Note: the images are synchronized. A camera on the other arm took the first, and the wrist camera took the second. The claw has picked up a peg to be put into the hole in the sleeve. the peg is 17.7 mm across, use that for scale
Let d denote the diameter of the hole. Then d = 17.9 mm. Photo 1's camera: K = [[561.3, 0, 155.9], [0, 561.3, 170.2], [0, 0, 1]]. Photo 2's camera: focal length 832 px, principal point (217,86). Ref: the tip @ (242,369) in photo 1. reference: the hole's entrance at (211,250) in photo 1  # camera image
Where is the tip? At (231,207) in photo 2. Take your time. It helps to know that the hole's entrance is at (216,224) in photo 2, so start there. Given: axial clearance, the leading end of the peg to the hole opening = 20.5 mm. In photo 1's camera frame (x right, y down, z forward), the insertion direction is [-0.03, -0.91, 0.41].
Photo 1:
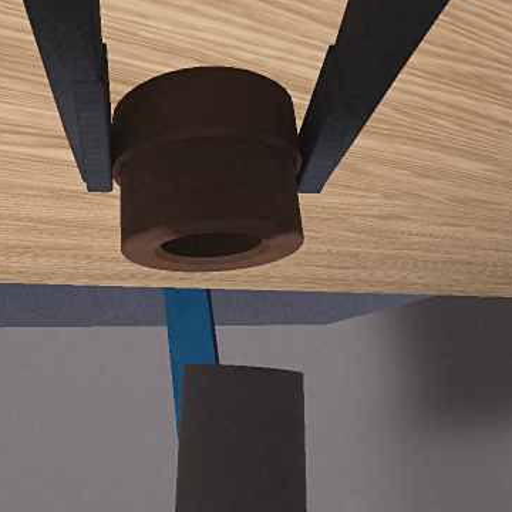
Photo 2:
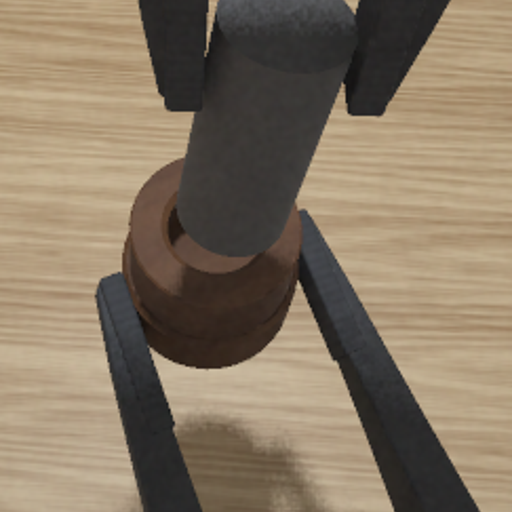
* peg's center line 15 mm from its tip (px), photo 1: (240,483)
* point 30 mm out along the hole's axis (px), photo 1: (224,439)
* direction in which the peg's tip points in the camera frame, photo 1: [0.07, -0.92, 0.38]
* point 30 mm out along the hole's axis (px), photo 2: (231,132)
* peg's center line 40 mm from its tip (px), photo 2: (285,27)
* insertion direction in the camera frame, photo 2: [-0.08, 0.61, 0.79]
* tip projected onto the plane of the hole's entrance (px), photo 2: (221,264)
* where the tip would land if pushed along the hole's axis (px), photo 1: (230,237)
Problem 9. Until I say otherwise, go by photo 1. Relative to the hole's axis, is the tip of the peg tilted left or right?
right
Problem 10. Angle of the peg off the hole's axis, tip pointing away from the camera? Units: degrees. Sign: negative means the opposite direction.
-1
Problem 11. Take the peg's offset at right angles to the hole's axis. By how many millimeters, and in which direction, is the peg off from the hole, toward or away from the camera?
7.2 mm toward the camera
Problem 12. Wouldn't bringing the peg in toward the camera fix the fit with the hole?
No
